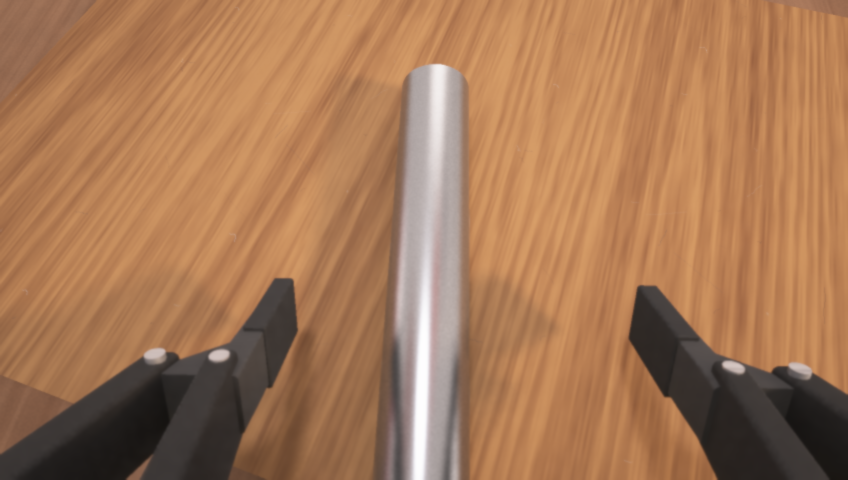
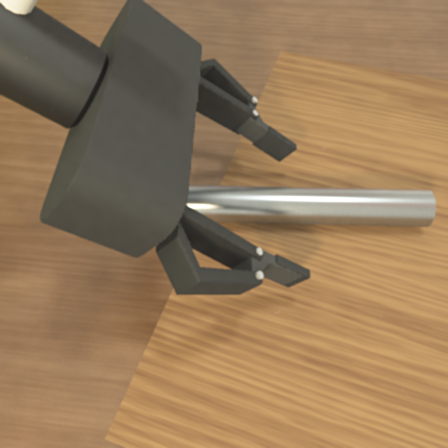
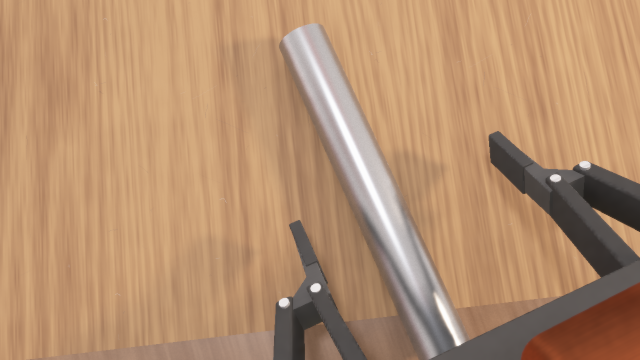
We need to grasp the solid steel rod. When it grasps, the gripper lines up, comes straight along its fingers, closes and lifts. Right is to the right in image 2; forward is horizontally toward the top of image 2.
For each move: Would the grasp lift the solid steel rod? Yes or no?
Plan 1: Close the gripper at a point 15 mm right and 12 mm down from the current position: Yes
